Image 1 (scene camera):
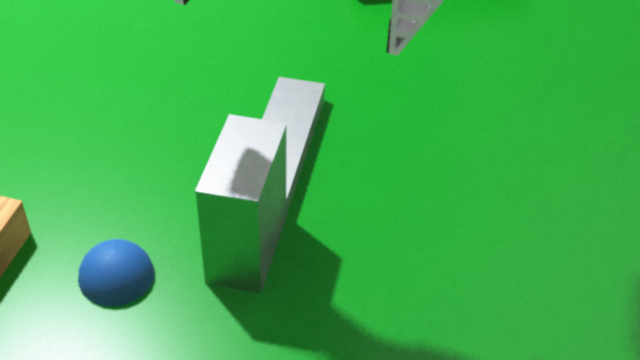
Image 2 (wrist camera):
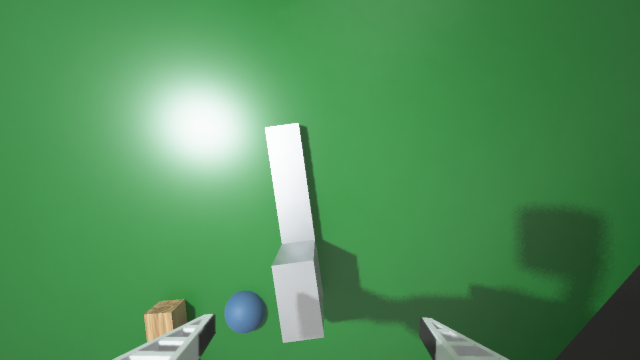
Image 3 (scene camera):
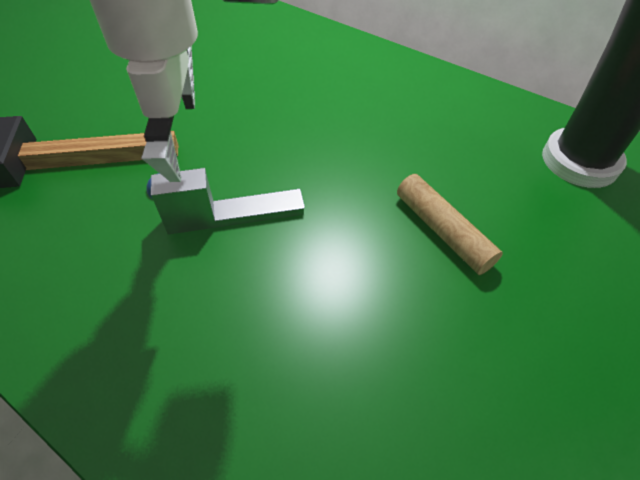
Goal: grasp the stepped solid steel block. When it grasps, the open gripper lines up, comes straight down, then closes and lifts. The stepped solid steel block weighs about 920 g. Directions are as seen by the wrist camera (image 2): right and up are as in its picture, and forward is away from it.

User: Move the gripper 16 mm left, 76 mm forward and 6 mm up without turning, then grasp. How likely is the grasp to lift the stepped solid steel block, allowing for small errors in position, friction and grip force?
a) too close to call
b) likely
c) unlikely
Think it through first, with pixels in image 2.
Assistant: Open fingertips: [232, 259] and [357, 261]
Their height above the table: 46 mm
Way in: clear.
The fingers overlap it by 16 mm from their tips.
Width at the pads: 28 mm
Once gripped, the pads press on it about 5° from head-on.
Weight: about 920 g
Center of mass: [298, 254], 4 mm horizontally from the middle of where it's gripped
The pads can hold that.
Answer: b
